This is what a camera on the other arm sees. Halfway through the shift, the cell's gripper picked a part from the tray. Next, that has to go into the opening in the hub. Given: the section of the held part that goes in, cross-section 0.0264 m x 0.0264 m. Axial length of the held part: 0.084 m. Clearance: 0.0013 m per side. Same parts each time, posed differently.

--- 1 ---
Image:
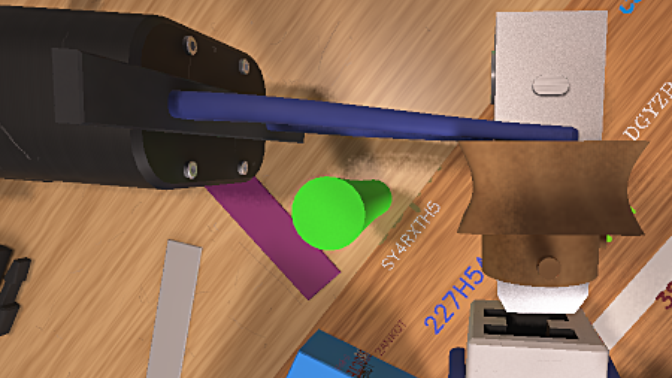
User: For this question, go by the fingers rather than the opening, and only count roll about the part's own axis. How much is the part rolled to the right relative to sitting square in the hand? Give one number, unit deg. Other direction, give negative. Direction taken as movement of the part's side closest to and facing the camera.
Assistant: 0
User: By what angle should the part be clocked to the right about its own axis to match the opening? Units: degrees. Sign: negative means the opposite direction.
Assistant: 0
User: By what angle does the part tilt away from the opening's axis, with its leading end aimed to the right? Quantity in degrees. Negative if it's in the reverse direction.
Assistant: 2
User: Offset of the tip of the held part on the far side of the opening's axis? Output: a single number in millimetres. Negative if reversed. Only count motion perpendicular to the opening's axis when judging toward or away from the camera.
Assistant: -5.8
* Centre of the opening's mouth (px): [527, 322]
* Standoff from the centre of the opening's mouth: 8.0 mm

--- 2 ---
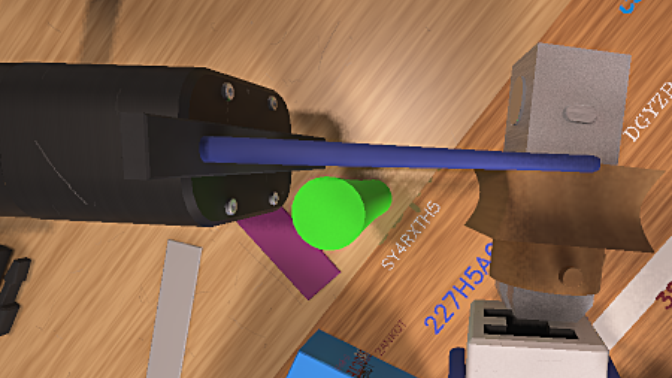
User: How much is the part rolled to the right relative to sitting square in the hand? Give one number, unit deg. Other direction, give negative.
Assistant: 11
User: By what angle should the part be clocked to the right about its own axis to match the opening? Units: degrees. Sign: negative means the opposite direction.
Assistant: -11
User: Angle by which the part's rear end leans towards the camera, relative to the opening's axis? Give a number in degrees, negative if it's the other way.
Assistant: -4
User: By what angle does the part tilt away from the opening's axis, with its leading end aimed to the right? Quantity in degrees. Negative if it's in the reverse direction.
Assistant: -3
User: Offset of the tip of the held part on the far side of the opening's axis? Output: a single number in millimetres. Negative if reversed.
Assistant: 6.2
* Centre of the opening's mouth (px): [527, 322]
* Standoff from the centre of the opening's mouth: 1.7 mm

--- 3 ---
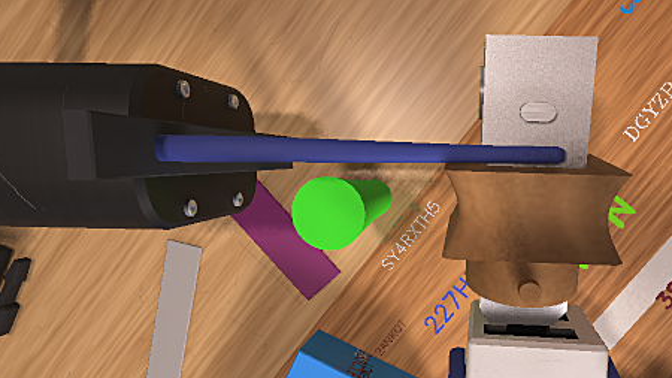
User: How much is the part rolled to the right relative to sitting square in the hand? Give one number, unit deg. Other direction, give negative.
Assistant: -1
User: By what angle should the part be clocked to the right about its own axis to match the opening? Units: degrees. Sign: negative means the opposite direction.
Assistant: -1
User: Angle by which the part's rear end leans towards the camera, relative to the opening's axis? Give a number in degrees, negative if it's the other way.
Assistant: 6
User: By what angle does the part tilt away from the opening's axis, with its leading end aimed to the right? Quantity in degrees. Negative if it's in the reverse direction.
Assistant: 0
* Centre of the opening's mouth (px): [527, 322]
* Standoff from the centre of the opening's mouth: 3.3 mm

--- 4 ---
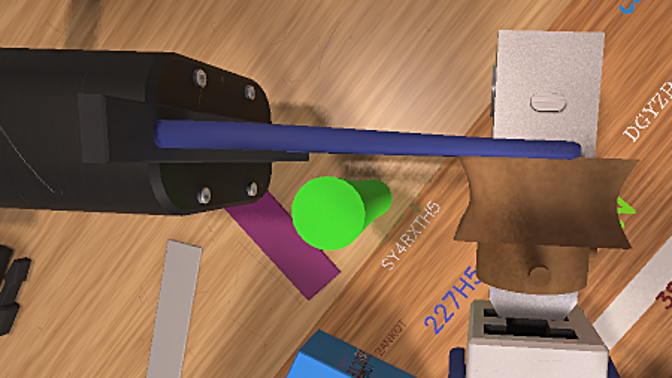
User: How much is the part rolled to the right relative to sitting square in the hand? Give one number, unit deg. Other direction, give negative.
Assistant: 0
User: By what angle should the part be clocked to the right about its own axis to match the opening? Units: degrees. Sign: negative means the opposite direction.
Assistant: 0
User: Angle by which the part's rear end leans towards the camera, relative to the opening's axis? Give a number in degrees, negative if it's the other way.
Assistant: 0
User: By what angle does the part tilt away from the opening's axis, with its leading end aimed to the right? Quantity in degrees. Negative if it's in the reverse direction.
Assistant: 0
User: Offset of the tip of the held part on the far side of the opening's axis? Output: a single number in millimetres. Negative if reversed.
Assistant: 0.0
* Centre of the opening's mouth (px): [527, 322]
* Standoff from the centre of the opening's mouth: 4.3 mm

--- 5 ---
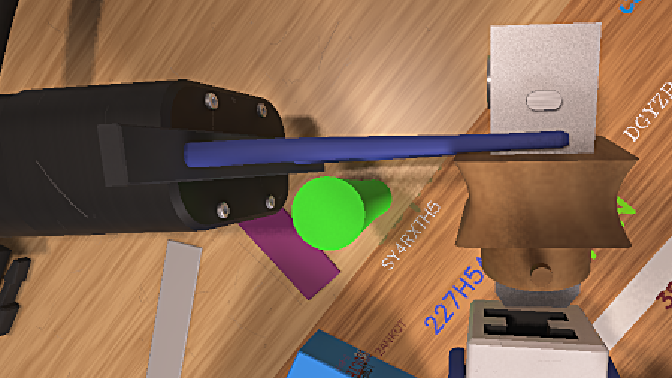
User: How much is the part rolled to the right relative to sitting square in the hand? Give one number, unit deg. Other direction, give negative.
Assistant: 2
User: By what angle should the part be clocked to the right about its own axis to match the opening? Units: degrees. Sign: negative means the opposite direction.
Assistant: 1
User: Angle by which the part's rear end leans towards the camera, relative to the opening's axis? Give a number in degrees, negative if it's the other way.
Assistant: 9
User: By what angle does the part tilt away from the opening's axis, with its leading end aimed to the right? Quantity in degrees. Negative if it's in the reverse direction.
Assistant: 2
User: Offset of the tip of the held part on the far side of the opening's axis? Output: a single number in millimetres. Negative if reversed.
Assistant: 6.2
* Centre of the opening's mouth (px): [527, 322]
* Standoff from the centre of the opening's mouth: 8.0 mm

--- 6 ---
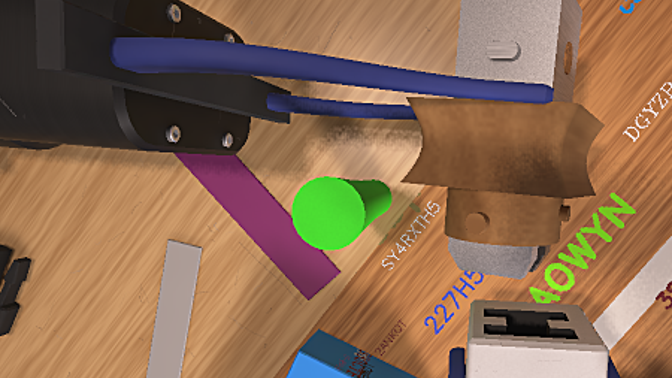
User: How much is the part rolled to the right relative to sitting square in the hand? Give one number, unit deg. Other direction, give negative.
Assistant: -19
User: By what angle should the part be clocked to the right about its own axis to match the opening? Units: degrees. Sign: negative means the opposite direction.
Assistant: 19
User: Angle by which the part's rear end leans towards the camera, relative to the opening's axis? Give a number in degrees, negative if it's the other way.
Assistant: -1
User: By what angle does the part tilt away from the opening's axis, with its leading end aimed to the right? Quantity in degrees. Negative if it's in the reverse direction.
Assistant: -2
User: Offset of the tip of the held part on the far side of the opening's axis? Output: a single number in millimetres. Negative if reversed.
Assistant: -1.7
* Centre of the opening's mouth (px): [527, 322]
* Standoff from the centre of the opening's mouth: 17.5 mm

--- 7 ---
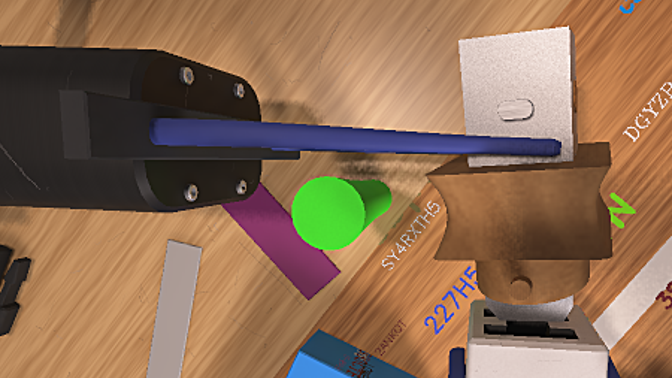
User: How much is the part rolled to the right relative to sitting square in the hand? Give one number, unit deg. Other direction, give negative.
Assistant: -12
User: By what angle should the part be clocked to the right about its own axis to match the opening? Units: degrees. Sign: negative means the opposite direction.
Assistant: 12
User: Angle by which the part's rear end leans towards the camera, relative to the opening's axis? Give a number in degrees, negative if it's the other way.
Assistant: 8
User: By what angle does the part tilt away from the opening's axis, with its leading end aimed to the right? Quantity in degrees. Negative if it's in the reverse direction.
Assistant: 6
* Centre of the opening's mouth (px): [527, 322]
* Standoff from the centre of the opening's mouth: 4.8 mm

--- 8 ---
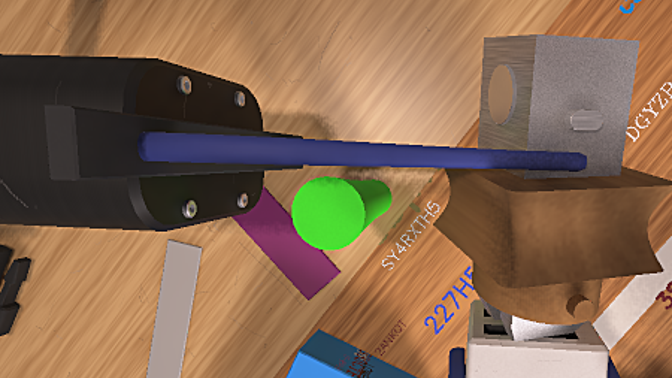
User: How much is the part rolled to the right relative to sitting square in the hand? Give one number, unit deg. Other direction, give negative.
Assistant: 24
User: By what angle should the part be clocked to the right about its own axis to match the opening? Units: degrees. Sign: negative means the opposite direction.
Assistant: -24
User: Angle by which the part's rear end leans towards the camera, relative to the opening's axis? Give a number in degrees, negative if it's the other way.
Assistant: 9
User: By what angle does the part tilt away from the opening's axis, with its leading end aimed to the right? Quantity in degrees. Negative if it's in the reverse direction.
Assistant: -2
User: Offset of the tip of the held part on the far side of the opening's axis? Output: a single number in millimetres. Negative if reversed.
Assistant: -7.2
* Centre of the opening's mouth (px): [527, 322]
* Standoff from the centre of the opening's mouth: 2.3 mm
